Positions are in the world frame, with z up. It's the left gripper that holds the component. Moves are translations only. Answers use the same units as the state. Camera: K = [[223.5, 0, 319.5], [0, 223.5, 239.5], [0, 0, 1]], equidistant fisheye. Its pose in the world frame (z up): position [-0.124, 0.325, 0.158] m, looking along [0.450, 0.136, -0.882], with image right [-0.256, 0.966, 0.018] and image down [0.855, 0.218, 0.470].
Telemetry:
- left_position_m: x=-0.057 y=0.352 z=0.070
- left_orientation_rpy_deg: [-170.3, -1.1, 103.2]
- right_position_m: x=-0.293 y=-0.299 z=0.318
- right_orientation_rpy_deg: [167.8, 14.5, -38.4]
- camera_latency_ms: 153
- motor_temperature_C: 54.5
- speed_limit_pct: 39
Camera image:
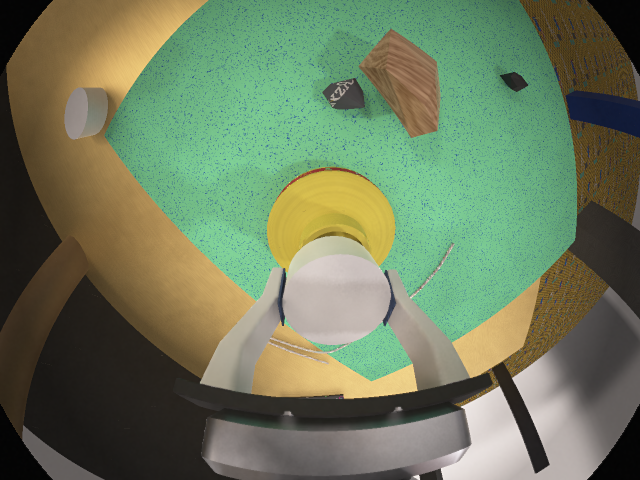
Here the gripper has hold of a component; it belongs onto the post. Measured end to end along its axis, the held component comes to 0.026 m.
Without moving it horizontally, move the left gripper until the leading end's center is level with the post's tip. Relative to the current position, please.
x=0.000 y=0.000 z=-0.015
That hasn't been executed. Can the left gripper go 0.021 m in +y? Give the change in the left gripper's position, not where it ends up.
x=0.000 y=0.021 z=0.000
